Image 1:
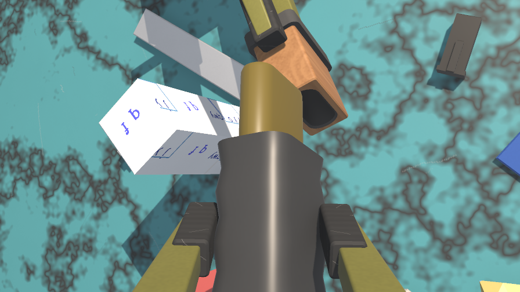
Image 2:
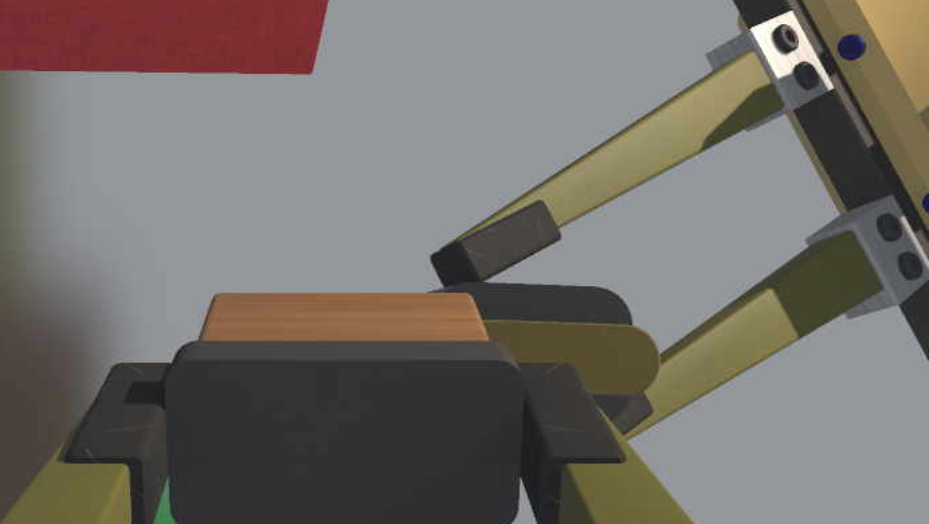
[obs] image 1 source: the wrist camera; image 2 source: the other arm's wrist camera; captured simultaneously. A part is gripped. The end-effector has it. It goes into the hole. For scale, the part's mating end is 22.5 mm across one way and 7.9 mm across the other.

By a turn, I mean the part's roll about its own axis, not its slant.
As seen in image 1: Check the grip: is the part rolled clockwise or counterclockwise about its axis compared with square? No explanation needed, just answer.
counterclockwise
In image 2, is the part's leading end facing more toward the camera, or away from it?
toward
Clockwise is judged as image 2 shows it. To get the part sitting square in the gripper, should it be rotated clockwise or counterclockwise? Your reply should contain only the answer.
counterclockwise
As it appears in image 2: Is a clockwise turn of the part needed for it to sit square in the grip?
no
